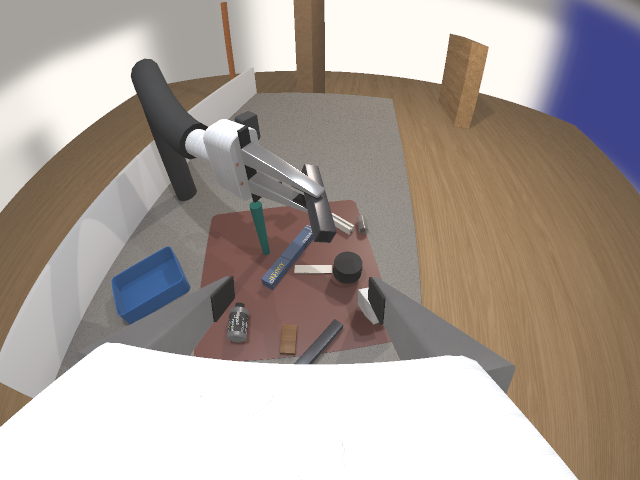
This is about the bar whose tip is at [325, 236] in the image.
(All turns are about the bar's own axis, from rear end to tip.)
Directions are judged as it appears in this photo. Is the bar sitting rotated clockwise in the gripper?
Yes
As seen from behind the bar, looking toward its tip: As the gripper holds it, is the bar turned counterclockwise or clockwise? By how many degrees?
19° counterclockwise
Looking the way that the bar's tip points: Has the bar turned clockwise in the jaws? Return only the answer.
No
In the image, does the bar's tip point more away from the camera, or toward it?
Toward
